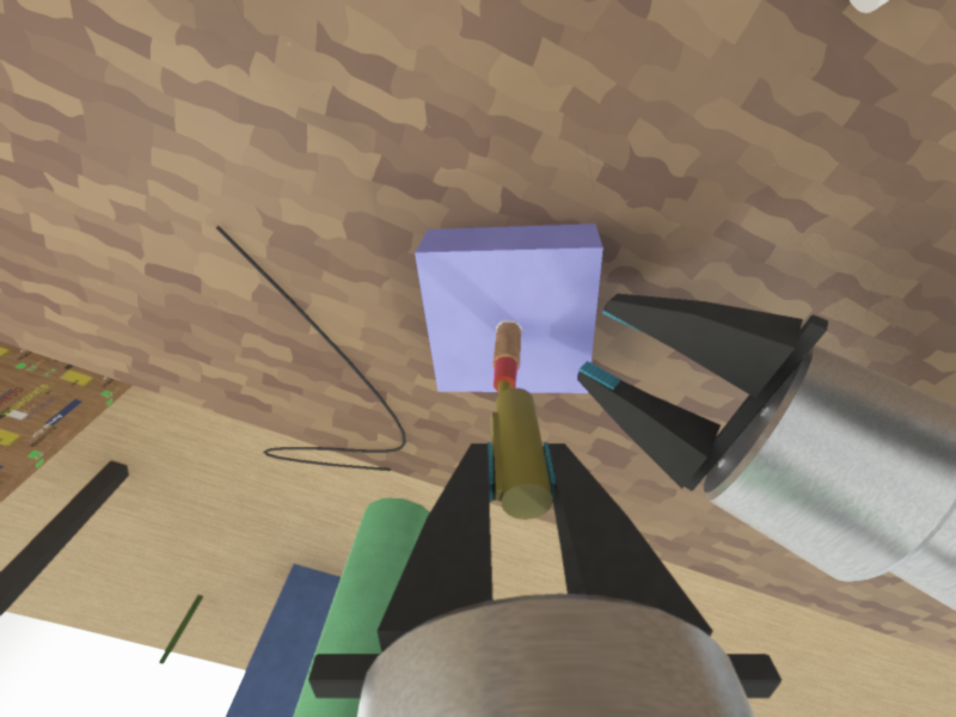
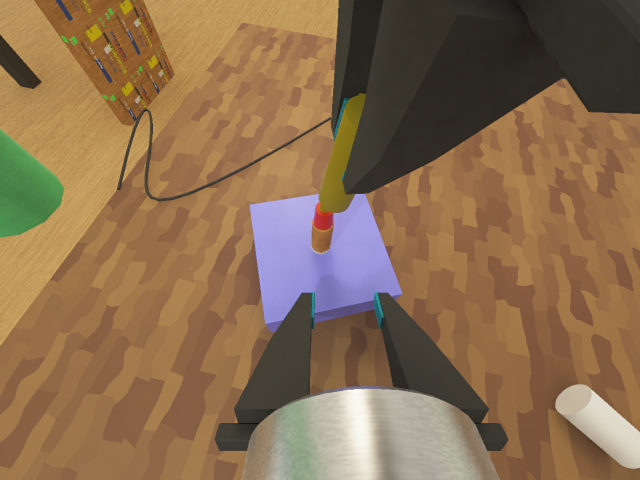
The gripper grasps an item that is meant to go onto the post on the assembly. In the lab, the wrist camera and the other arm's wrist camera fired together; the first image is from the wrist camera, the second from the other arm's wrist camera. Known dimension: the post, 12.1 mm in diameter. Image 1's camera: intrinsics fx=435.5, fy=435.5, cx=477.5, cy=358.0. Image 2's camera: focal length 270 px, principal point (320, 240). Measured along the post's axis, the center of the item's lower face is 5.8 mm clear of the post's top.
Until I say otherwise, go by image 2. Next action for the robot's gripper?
Swing the item's rear end 8° left and 4° away from the camera, pivoting on its leading end. Shift the item 5 mm left and 4 mm away from the camera. Then guide it straight on.
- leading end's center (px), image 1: (514, 403)
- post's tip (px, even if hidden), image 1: (503, 399)
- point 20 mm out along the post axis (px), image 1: (500, 431)
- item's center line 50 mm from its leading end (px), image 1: (525, 492)
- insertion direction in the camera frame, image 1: [0.10, -0.60, 0.79]
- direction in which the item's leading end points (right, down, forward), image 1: [0.00, -0.51, 0.86]
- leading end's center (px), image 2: (334, 198)
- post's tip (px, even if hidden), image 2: (325, 198)
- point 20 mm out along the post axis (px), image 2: (328, 172)
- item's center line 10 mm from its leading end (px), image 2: (339, 187)
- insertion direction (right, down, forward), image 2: [-0.05, 0.47, 0.88]
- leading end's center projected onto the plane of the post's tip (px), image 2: (333, 205)
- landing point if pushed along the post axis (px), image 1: (515, 394)
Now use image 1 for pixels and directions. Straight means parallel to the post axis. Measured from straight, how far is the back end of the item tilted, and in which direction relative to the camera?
6°, toward the camera
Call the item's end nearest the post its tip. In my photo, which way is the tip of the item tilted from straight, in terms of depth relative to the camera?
Away from the camera
